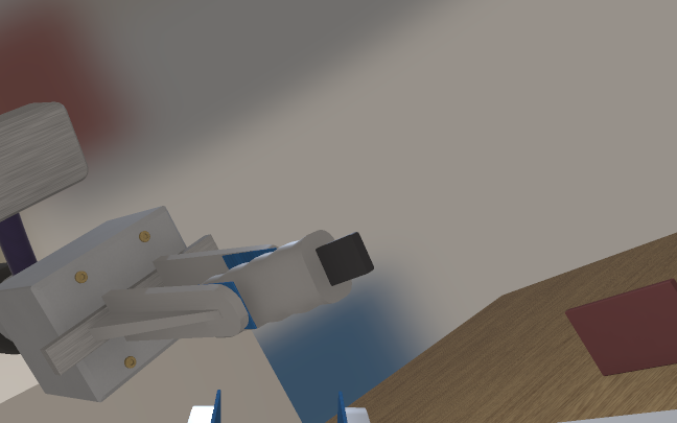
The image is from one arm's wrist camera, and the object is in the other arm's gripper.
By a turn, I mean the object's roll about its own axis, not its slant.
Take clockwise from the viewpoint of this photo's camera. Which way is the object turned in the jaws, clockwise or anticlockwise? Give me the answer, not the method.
clockwise

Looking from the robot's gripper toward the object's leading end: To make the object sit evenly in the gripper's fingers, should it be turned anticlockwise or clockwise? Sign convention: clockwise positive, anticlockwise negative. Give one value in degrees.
12
